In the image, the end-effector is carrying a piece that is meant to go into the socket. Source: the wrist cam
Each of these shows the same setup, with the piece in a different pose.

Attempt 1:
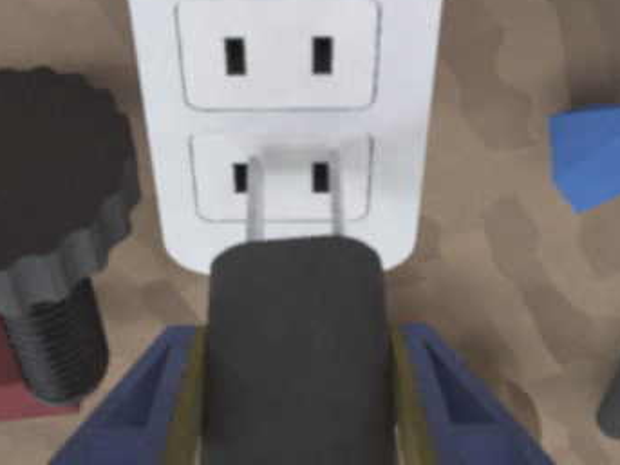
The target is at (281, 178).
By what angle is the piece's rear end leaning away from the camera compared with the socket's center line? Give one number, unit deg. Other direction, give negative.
7

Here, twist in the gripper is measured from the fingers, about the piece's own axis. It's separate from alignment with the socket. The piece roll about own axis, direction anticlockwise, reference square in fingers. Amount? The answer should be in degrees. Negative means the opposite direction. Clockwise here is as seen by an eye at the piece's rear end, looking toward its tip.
8

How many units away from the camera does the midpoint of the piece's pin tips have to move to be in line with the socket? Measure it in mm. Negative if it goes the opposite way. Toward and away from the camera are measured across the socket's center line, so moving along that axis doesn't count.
6

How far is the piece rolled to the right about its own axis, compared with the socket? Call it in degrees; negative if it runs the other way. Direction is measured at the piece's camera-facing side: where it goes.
-8

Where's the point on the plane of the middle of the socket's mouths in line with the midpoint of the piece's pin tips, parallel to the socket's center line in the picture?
(296, 155)

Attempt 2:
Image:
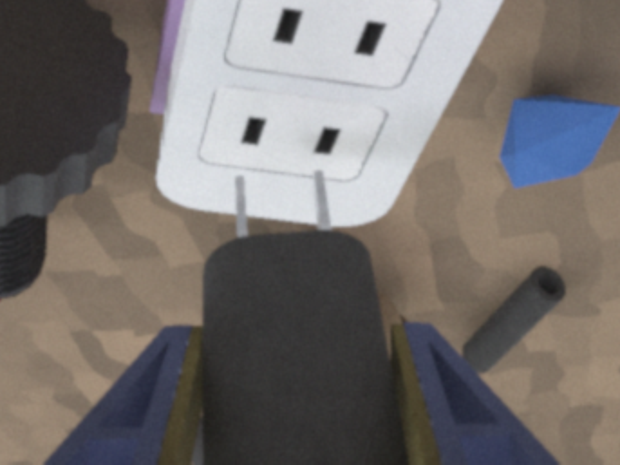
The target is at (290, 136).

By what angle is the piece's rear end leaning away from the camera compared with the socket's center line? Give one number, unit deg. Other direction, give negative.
-14

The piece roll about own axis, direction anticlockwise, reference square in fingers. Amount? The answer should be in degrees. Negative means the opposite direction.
0

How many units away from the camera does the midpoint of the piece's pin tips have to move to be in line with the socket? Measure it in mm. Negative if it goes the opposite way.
-1

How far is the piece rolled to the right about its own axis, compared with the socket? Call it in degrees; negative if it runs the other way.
-13

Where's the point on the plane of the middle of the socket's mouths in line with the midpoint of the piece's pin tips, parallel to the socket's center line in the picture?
(280, 139)

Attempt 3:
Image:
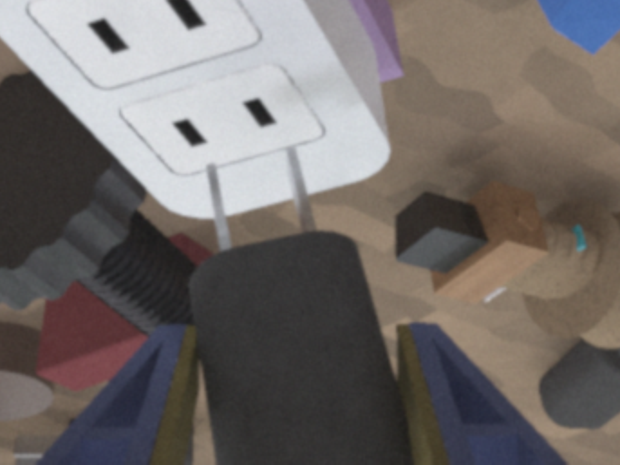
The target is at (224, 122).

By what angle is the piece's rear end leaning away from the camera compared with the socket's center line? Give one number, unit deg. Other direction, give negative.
-1

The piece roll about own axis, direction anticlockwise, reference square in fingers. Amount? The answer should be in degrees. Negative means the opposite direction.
0

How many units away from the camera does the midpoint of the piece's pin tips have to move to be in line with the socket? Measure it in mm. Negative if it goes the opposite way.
2

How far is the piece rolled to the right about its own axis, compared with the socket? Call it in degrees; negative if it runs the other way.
21

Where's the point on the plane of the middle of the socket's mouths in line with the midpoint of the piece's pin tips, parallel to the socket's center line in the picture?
(249, 116)

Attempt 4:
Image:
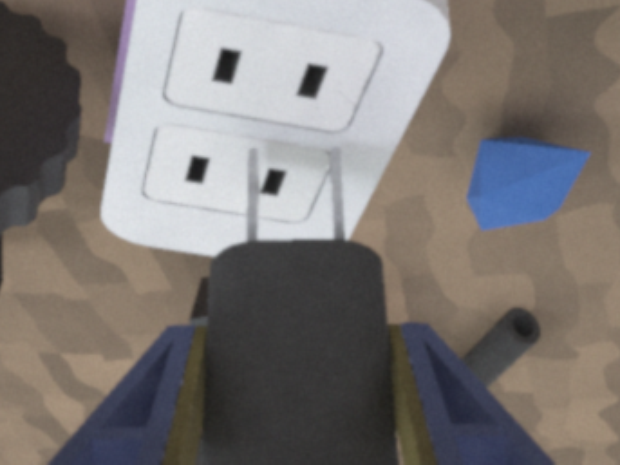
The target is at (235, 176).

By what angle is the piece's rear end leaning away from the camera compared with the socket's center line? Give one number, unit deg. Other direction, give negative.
4

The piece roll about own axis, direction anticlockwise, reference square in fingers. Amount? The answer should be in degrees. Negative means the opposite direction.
0

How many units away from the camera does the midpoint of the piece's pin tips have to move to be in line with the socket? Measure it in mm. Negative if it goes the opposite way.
9

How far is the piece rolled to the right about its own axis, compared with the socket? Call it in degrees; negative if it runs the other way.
-13

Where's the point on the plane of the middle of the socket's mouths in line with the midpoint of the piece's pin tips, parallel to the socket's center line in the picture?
(294, 149)

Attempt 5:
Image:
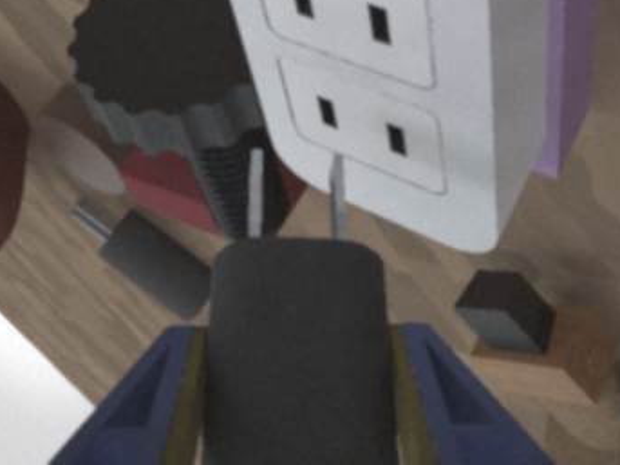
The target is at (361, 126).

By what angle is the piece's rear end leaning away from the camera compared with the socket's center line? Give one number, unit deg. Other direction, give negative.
-13

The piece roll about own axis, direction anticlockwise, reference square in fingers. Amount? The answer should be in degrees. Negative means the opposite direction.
-6

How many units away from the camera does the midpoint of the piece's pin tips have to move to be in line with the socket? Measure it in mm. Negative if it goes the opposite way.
-2

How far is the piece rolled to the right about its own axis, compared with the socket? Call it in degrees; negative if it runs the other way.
15

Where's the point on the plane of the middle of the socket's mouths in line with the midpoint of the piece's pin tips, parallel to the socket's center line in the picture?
(328, 112)

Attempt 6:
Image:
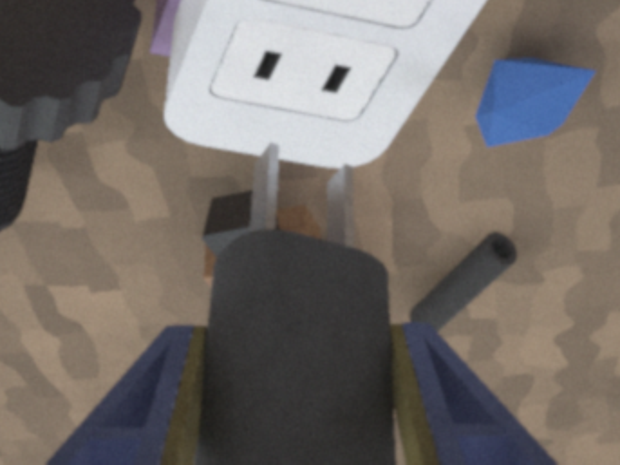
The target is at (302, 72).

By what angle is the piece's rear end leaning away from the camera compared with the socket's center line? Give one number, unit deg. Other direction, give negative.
-1

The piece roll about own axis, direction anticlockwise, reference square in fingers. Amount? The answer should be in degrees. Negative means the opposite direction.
-24

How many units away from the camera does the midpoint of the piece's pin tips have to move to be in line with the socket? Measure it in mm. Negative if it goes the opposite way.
3

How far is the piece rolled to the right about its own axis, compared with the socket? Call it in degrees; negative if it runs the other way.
6

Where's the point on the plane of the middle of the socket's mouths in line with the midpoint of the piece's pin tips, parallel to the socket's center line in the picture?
(301, 61)

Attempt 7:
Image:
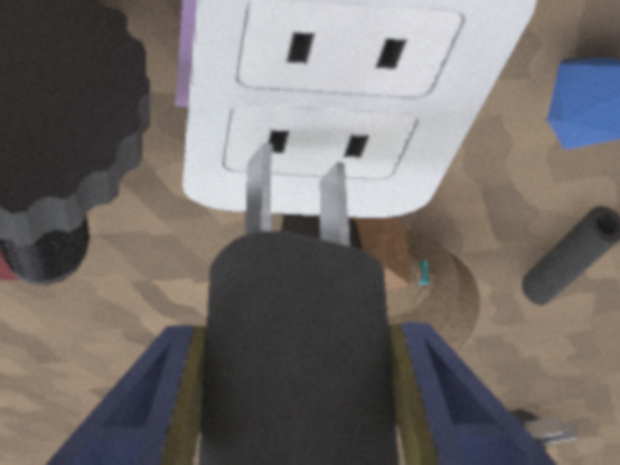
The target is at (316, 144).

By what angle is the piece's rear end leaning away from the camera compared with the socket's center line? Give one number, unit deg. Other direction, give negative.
-7

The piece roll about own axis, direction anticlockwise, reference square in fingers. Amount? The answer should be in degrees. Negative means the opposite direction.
-25

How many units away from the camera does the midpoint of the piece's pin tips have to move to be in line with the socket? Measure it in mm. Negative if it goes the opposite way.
0

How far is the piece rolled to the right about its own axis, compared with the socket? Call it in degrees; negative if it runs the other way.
18

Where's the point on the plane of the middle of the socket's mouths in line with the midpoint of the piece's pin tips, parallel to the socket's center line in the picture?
(295, 145)

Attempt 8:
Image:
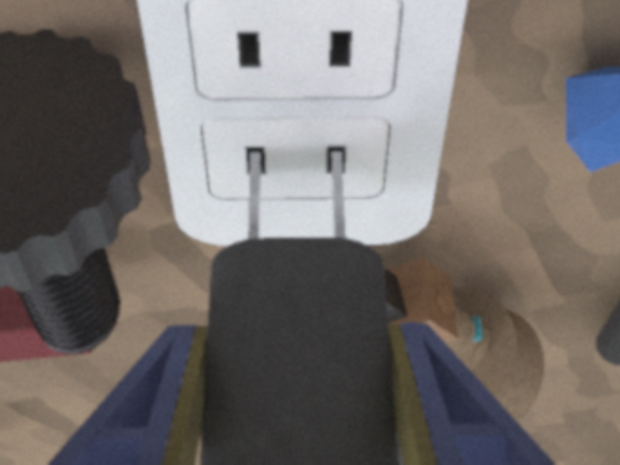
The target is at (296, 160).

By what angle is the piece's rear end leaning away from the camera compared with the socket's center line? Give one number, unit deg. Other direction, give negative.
0

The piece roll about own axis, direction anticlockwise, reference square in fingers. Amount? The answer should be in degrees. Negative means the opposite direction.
0

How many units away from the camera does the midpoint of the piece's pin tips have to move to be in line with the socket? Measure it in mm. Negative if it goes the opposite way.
0

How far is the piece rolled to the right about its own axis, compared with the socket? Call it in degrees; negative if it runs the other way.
0

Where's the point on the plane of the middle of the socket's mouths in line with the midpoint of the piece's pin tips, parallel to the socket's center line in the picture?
(296, 160)
